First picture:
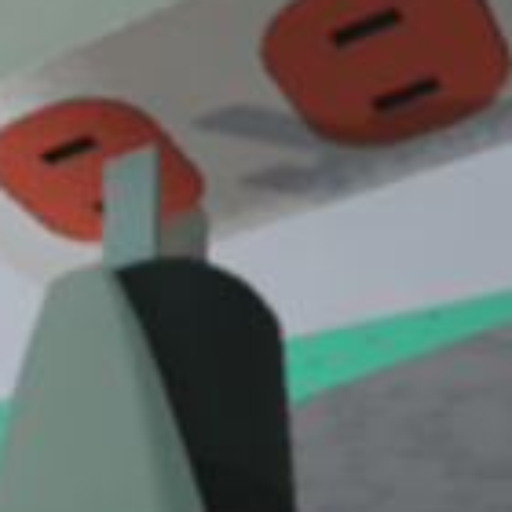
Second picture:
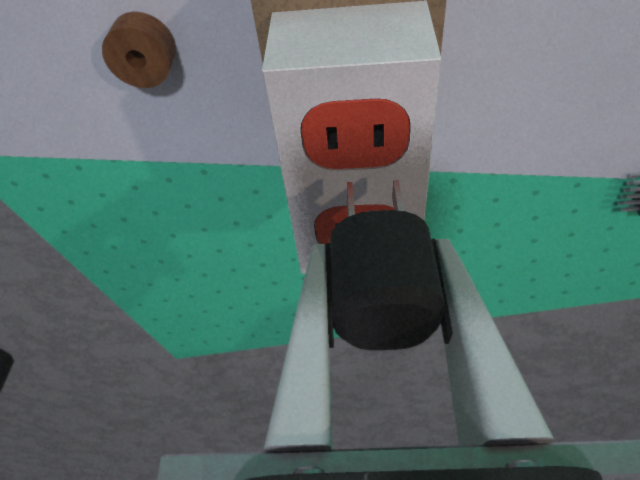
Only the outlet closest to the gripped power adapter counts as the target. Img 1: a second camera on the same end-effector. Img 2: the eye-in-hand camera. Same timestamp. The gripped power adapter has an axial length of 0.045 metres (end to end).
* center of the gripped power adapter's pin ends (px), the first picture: (157, 185)
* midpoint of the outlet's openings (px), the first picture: (95, 176)
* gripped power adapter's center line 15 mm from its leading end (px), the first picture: (158, 289)
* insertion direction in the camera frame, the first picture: [0.04, -0.86, 0.51]
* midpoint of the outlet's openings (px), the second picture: (355, 137)
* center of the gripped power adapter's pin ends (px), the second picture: (372, 188)
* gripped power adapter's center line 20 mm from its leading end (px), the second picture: (378, 243)
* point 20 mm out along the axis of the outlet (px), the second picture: (357, 188)
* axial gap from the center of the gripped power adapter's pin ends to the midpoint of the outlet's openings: 8.8 mm
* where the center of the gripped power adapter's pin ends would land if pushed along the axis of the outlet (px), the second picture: (370, 167)
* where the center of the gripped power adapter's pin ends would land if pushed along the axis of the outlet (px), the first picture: (155, 128)
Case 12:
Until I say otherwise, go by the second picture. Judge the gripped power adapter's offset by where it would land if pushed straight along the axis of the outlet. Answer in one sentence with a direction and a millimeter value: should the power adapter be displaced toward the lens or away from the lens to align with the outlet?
It should be displaced 11.3 mm toward the lens.
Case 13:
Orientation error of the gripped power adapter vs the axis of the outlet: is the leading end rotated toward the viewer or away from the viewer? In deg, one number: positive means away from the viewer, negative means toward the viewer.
0.0
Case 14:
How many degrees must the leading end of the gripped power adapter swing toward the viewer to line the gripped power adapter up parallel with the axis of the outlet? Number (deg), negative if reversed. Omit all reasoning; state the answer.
0.0
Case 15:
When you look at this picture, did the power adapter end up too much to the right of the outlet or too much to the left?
right
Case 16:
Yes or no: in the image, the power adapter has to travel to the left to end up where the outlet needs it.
Yes
